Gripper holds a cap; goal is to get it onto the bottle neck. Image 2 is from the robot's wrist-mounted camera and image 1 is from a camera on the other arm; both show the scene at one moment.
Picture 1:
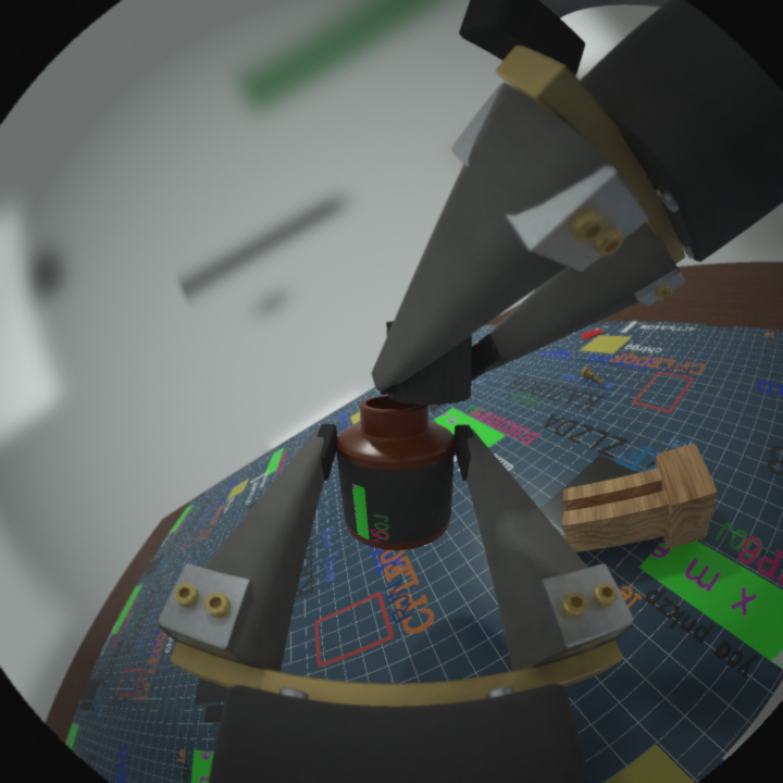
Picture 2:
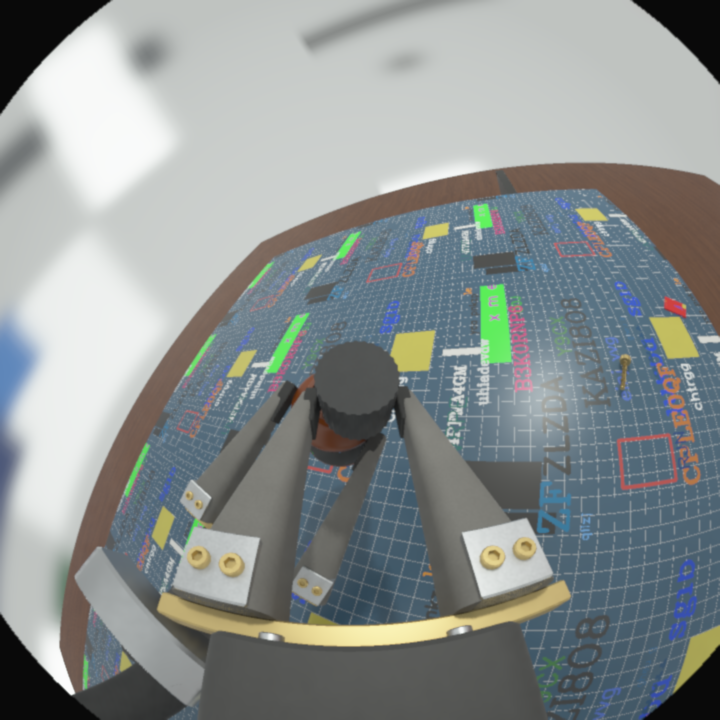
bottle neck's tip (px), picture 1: (394, 401)
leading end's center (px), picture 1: (429, 394)
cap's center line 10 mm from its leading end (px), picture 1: (429, 370)
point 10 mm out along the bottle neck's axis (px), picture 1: (393, 378)
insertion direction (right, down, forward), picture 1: [0.02, 0.97, 0.23]
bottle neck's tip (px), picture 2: (333, 394)
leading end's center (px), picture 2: (357, 407)
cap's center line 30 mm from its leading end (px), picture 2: (356, 375)
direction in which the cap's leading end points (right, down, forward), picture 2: [-0.04, 0.55, 0.83]
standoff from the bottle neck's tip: 3.0 mm
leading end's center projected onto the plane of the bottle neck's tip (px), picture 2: (357, 409)
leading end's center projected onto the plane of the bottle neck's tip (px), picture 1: (429, 401)
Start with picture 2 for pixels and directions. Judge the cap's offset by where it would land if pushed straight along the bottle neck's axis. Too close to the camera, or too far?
Too close.
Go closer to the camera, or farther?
Farther.
